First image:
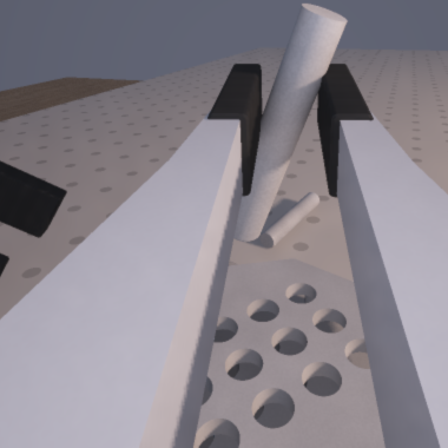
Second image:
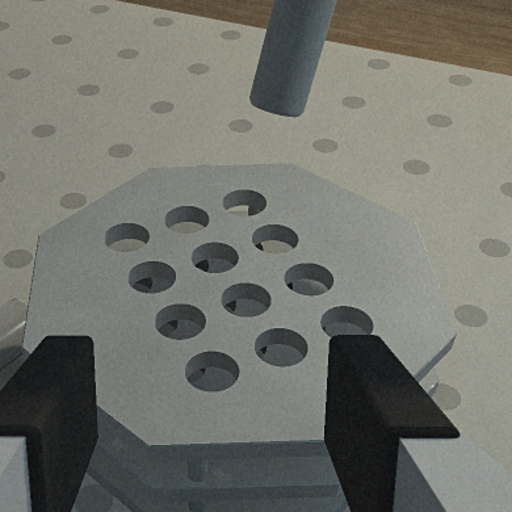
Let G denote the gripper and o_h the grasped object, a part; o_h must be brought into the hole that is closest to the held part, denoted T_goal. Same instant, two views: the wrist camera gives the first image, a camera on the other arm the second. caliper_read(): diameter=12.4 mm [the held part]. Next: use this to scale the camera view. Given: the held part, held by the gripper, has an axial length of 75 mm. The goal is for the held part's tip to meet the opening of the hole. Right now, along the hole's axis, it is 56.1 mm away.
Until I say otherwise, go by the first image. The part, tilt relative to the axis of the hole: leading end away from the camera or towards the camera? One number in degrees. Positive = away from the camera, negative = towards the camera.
13
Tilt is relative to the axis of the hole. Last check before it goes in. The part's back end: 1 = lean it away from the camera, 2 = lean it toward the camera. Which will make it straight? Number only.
1
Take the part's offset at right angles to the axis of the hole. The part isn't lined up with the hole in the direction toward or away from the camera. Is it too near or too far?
Too near
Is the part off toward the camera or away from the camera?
toward the camera
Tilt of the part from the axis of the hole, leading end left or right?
left
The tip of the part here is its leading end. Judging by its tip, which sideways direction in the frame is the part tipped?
Left
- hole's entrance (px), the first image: [244, 363]
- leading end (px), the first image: [241, 228]
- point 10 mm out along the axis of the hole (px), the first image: [243, 340]
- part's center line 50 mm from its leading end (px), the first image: [292, 95]
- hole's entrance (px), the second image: [246, 299]
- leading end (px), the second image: [275, 109]
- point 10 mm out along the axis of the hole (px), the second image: [247, 271]
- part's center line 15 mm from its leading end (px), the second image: [295, 35]
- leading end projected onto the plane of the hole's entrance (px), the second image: [260, 298]
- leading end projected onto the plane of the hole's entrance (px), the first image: [246, 372]
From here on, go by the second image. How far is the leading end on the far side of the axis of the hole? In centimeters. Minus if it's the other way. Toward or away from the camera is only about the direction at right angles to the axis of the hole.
0.09
